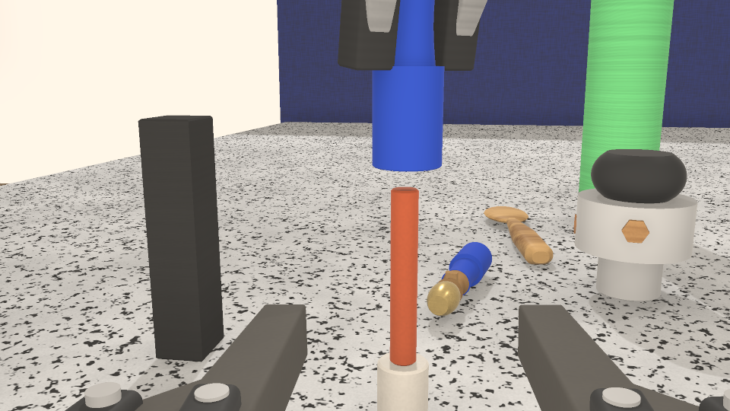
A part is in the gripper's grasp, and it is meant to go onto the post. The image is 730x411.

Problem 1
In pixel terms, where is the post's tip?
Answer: (404, 188)
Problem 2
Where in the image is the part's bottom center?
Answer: (406, 166)
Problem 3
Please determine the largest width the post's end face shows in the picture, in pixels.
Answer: 24
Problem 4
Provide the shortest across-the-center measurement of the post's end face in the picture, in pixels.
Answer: 4
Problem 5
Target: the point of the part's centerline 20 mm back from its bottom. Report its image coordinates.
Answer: (408, 75)
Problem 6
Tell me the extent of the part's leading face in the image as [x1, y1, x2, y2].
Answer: [372, 160, 441, 171]
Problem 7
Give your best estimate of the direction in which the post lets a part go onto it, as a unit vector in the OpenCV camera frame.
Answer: [0.00, 0.98, 0.20]
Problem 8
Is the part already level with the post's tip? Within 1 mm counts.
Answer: No
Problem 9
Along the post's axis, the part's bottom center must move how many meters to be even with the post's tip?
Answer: 0.0054 m
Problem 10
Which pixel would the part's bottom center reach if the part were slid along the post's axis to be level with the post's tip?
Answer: (406, 189)
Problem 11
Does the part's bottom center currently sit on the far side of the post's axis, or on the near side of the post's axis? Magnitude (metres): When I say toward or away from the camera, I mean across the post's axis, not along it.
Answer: 0.0013 m to the near side
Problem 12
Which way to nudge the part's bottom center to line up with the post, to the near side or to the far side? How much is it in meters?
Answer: 0.0013 m to the far side
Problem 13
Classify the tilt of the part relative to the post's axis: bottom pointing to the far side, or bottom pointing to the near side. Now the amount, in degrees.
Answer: 1° to the far side
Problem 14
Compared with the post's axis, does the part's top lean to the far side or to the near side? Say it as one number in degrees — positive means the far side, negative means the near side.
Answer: -1
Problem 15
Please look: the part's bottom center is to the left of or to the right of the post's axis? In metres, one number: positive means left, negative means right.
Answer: -0.0004
